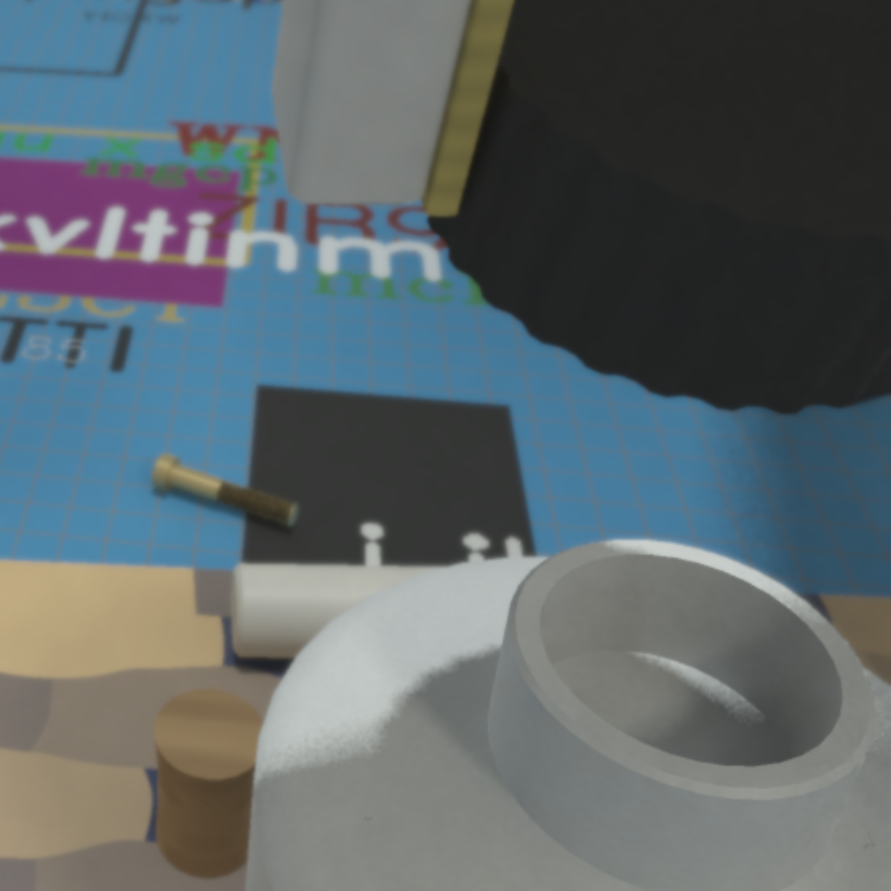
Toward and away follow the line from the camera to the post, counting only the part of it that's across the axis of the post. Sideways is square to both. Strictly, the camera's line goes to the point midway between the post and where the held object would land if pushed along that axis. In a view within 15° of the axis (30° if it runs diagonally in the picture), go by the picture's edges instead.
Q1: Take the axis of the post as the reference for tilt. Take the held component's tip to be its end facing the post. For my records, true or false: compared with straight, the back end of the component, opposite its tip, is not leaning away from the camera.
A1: True
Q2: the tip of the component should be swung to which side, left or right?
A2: right
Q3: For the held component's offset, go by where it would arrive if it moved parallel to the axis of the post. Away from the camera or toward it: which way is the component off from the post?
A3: toward
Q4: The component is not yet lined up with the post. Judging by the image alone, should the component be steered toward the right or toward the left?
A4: Toward the right
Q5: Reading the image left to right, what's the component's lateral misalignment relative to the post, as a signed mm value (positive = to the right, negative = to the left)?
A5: -8.9 mm
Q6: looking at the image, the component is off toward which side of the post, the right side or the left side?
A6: the left side
